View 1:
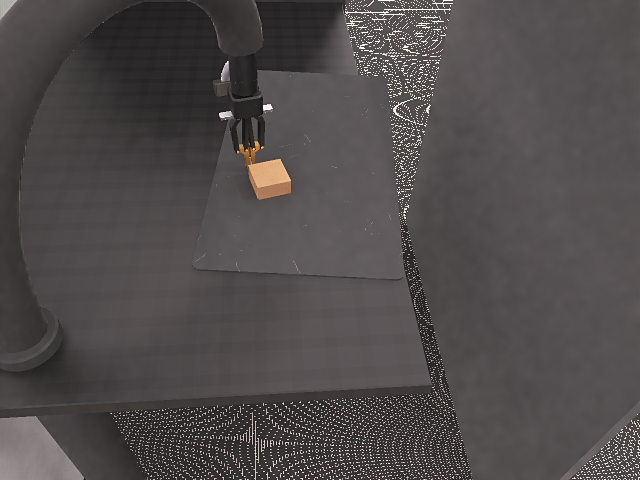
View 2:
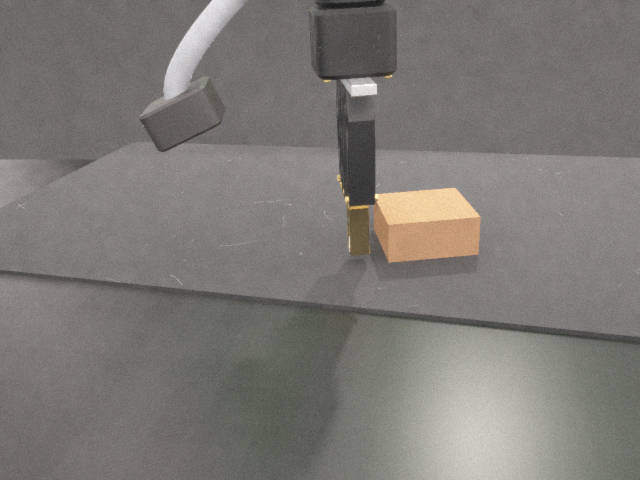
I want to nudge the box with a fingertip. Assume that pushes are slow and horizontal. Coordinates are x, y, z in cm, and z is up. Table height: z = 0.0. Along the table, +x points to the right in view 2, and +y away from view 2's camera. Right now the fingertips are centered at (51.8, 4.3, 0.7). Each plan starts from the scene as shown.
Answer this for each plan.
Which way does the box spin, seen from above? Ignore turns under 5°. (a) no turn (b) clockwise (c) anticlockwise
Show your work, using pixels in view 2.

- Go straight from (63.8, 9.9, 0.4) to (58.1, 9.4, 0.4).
Center of mass: (423, 223)
Path: (515, 214) to (440, 220)
Looking along the push, its line passes 2.4 cm right of the center of mass.
Pushing on the right turns it counterclockwise.
Answer: c

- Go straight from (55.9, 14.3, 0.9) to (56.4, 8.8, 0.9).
Center of mass: (423, 223)
Path: (401, 193) to (417, 219)
The line of the push goes through the center of mass.
That leaves almost no lever to turn it.
Answer: a

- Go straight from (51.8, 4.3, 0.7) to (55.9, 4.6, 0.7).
Center of mass: (423, 223)
Path: (358, 250) to (418, 245)
Looking along the push, its line passes 2.1 cm right of the center of mass.
Pushing on the right turns it counterclockwise.
Answer: c

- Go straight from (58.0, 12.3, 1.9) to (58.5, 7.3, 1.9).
Center of mass: (423, 223)
Path: (432, 188) to (450, 212)
Looking along the push, its line passes 2.0 cm left of the center of mass.
Pushing on the left turns it clockwise.
Answer: b

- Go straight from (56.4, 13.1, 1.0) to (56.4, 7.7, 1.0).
Center of mass: (423, 223)
Path: (410, 196) to (420, 222)
Looking along the push, its line passes 0.1 cm right of the center of mass.
That leaves almost no lever to turn it.
Answer: a
